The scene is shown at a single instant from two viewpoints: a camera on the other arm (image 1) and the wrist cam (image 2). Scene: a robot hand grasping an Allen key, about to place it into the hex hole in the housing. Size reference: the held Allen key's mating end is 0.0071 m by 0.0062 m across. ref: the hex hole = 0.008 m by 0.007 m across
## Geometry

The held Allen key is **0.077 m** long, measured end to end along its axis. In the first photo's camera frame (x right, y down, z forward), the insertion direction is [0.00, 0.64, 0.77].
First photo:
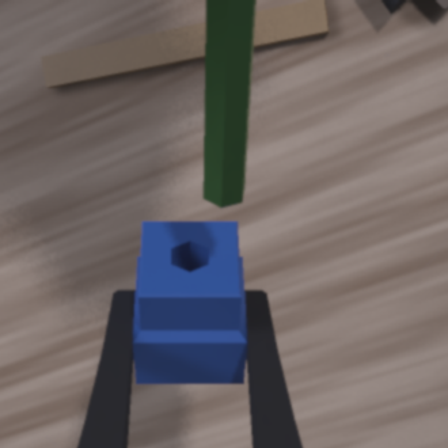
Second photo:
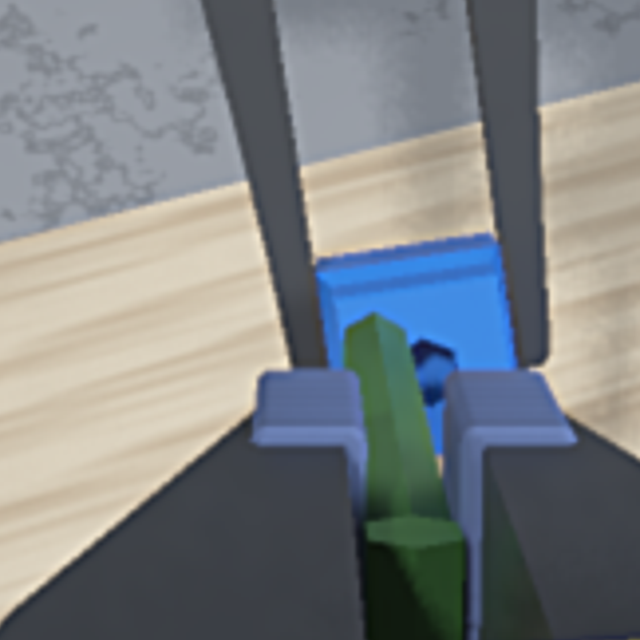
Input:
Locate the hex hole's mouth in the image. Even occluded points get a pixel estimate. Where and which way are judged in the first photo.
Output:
[190, 256]
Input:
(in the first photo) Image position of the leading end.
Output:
[224, 195]
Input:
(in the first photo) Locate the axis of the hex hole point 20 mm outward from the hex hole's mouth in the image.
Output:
[190, 170]
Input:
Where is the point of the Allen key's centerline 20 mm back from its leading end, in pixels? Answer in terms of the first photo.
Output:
[228, 83]
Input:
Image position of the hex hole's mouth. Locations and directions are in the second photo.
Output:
[426, 372]
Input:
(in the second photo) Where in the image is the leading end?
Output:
[373, 344]
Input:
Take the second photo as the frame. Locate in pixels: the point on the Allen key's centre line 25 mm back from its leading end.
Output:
[383, 405]
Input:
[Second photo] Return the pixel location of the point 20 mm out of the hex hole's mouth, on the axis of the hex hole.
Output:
[437, 410]
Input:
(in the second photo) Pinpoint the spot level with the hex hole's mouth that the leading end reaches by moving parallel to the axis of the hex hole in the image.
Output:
[367, 310]
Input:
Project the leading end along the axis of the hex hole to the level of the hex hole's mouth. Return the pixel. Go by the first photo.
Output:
[220, 288]
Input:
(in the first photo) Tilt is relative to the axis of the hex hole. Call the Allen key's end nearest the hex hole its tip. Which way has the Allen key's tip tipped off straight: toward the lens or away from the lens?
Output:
Toward the lens, by 2°.
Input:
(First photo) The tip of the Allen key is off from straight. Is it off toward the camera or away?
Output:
toward
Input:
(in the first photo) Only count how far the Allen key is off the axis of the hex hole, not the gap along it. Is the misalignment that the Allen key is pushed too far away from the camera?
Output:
No
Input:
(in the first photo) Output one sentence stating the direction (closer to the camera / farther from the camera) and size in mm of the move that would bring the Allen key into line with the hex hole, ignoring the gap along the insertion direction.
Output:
Move it 7.7 mm farther from the camera.
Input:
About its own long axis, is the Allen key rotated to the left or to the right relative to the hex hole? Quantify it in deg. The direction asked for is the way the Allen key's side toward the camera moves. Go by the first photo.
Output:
9° left
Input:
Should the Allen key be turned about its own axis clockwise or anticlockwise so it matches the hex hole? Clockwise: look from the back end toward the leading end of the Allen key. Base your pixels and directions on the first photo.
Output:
anticlockwise
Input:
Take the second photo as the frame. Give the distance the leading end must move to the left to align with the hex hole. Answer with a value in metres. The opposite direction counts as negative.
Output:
-0.0065
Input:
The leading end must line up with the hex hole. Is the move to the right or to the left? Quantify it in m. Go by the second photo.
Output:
0.0065 m right
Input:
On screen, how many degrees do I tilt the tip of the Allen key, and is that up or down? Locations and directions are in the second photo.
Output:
2°, down
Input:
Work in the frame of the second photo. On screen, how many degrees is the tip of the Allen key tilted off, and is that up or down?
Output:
2°, up
